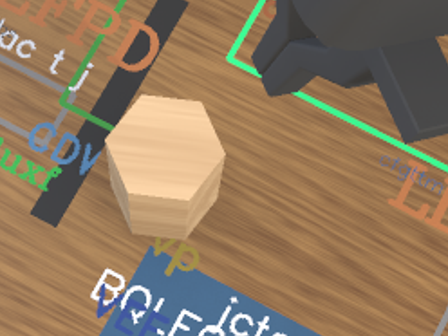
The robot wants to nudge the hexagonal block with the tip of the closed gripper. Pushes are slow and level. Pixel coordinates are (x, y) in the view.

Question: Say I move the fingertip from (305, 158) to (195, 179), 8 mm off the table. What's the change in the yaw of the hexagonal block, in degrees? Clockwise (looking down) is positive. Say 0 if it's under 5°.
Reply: 0
